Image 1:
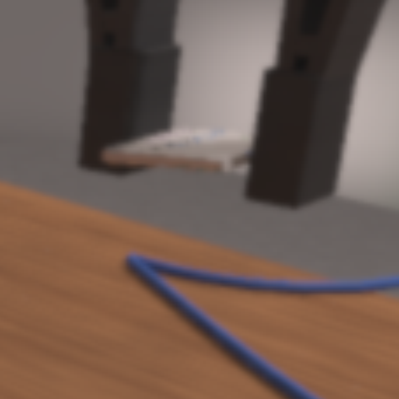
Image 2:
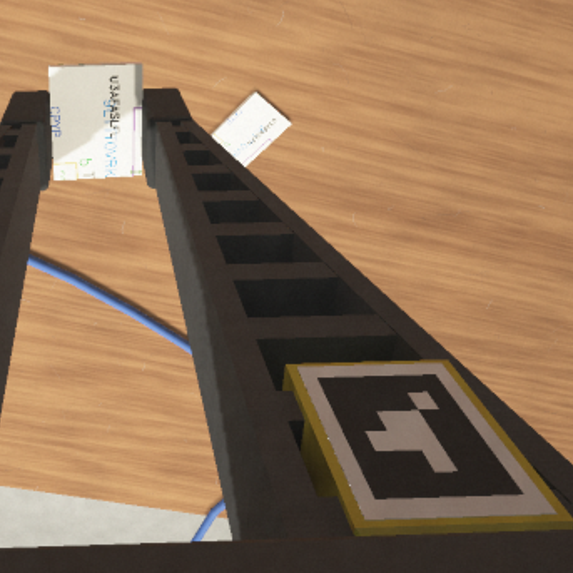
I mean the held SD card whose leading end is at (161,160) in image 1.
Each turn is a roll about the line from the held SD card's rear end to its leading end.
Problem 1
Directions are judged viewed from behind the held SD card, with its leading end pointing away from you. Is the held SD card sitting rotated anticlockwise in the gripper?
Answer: No
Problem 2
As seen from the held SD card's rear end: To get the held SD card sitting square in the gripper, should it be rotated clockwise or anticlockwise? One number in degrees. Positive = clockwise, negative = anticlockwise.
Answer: -4
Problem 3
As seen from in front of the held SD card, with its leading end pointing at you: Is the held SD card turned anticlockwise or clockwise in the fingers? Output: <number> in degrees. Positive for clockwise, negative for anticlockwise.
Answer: -4
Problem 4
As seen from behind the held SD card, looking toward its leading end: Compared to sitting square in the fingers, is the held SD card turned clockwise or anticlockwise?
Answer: Clockwise
